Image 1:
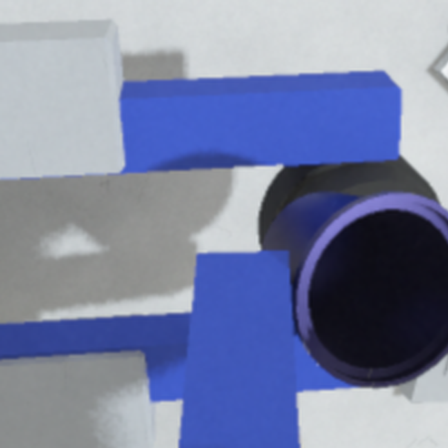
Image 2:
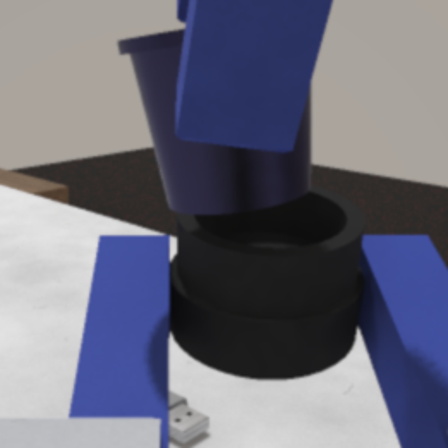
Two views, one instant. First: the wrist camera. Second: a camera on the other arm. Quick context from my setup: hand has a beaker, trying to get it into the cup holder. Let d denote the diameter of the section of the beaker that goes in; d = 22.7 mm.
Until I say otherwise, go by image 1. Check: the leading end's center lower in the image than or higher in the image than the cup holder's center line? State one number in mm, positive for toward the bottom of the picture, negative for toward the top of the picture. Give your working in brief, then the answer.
Leading end at (321, 256), cup holder at (373, 266)
Gap along the axis ≈ 8.5 mm
Pushed straight in, it lands at (311, 238)
Its miss has a component of 33.0 px toward the top of the picture
Scale that way ≈ 4.97 px/mm
Offset = 33.0 / 4.97 = 6.6 mm
Answer: -6.6

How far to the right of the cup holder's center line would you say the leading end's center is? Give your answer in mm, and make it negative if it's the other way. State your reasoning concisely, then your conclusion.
Leading end at (321, 256), cup holder at (373, 266)
Gap along the axis ≈ 8.5 mm
Pushed straight in, it lands at (311, 238)
Its miss has a component of 63.8 px left
Scale that way ≈ 5.26 px/mm
Offset = 63.8 / 5.26 = 12.1 mm
Answer: -12.1

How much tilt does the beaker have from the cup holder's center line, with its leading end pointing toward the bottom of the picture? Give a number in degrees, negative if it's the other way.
+9

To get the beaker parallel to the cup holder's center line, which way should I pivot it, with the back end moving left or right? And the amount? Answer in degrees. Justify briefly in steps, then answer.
Leading end at (321, 256)
20 mm back along its center line: (373, 284)
If it were straight, that would be at (350, 306)
The difference has a component of 22.6 px right
At about 6.28 px/mm, that's 22.6 / 6.28 = 3.6 mm
Its back end leans asin(3.6 / 20) = 10° that way, so its leading end points left
Answer: 10 degrees left
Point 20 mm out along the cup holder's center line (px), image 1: (406, 313)
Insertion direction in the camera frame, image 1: [-0.18, -0.46, 0.87]
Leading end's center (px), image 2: (238, 195)
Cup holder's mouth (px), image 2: (269, 213)
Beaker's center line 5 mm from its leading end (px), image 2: (235, 164)
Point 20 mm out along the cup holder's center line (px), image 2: (277, 103)
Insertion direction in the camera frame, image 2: [0.00, 0.87, 0.50]
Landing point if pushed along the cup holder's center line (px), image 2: (236, 242)
